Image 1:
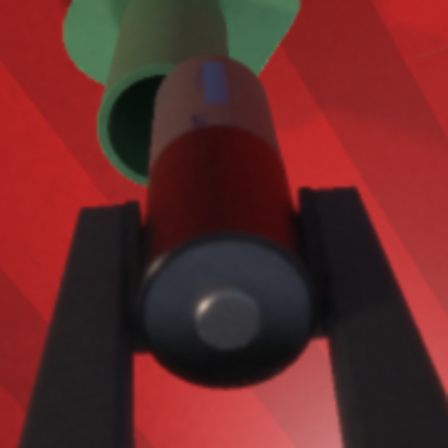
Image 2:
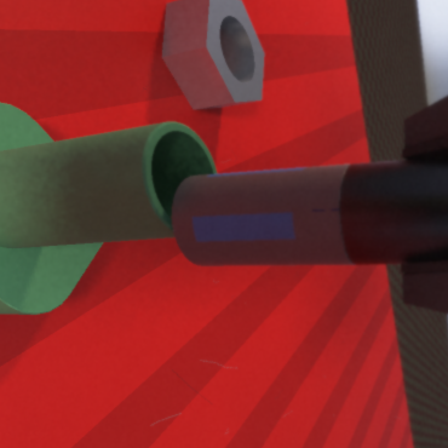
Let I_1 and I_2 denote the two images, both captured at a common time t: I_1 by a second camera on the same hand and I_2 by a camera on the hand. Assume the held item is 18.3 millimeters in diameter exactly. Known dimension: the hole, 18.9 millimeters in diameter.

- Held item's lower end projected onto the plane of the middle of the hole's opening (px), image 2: [196, 221]
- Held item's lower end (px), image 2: [199, 221]
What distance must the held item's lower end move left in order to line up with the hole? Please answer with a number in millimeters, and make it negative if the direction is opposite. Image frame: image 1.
+7.4
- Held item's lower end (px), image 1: [211, 109]
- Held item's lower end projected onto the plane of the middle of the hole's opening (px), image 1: [211, 107]
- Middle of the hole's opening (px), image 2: [186, 180]
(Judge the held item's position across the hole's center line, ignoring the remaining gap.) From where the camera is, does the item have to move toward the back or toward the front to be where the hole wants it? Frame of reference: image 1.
back
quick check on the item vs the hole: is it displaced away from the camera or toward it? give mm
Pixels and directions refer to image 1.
toward the camera, 4.1 mm
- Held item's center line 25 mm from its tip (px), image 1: [216, 166]
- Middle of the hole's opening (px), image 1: [165, 129]
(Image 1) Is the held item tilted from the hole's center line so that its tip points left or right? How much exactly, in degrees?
Left, 1°
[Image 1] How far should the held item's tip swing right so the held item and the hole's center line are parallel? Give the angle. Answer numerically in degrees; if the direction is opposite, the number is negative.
+1
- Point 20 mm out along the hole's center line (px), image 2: [274, 169]
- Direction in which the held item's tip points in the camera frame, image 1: [-0.06, -0.40, 0.91]
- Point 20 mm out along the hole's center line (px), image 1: [160, 183]
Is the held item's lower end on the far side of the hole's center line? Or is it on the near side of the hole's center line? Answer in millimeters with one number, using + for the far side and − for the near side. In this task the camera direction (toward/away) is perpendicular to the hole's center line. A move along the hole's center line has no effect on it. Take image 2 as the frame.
+1.1
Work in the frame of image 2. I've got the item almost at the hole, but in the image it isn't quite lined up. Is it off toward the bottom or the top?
bottom
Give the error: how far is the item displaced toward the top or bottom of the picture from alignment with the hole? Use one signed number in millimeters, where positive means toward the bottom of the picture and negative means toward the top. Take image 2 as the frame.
+8.4 mm
